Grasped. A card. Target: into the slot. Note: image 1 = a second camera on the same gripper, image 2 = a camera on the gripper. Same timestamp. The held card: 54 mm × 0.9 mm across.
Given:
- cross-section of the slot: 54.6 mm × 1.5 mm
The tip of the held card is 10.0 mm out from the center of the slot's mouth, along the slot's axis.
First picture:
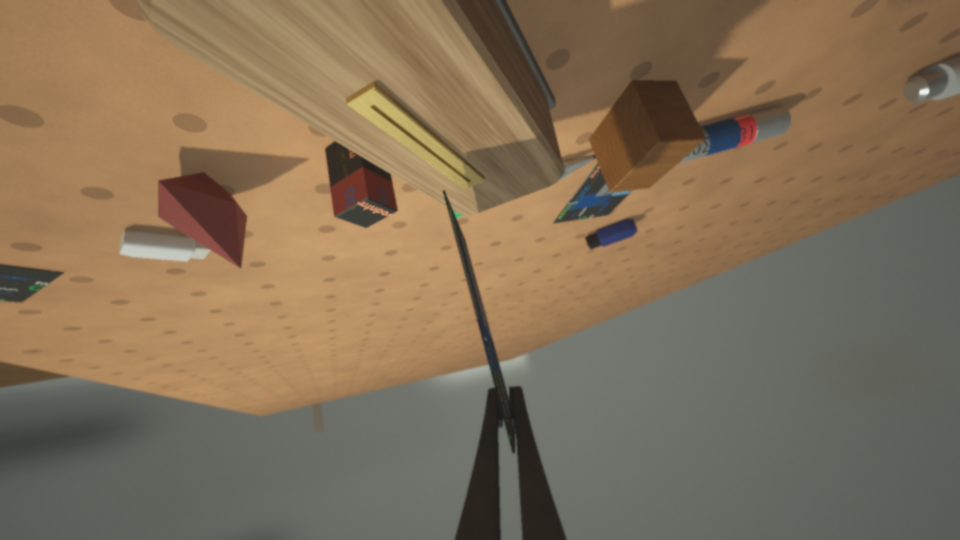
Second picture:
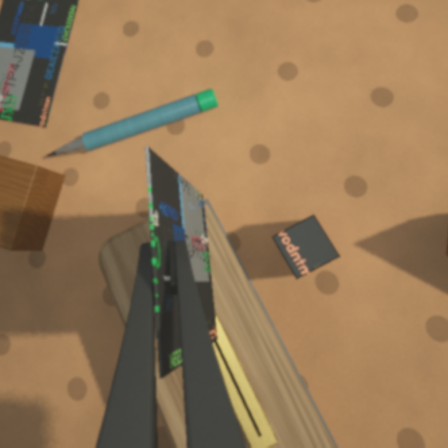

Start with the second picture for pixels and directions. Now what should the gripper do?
Tilt the card's rear end 6° right, pivoting on its tip. Twist it 22° counterclockwise, as seen from its rear end. Shift the card 3.3 mm right and 35.1 mm down in the image. Then slide it straight in.
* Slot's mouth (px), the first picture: (430, 151)
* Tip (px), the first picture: (455, 219)
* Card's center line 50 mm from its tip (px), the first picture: (487, 337)
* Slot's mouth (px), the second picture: (224, 359)
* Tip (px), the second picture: (209, 263)
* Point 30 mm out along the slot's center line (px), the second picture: (221, 373)
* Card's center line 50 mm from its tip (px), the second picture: (183, 258)
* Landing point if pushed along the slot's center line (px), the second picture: (210, 264)
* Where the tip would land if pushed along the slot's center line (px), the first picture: (452, 197)
